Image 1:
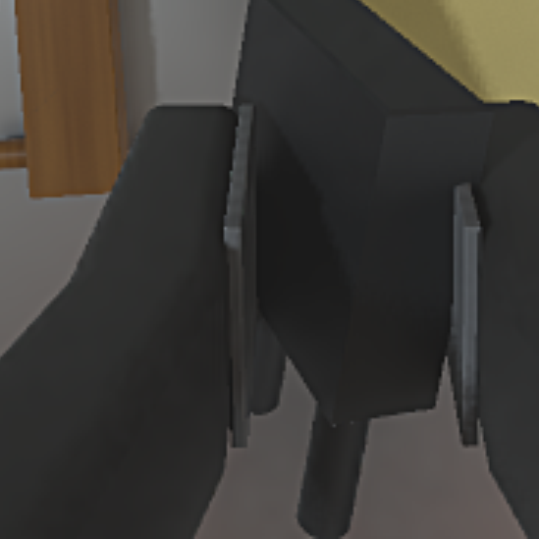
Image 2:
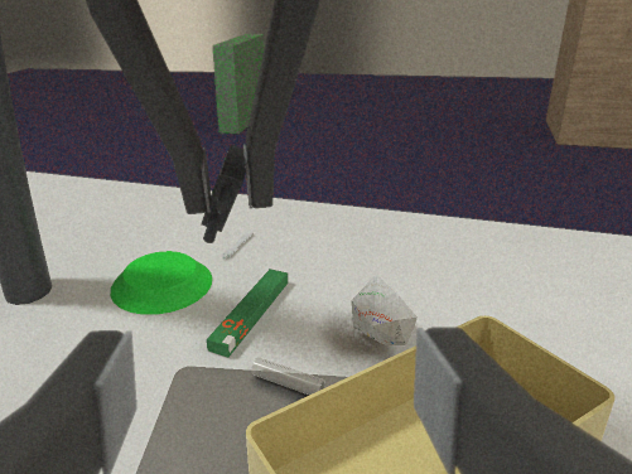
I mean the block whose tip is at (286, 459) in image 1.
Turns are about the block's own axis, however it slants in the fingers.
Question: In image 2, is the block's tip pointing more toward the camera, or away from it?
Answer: Toward
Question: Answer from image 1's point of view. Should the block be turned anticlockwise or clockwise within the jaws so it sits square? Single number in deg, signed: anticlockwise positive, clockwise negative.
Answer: -24
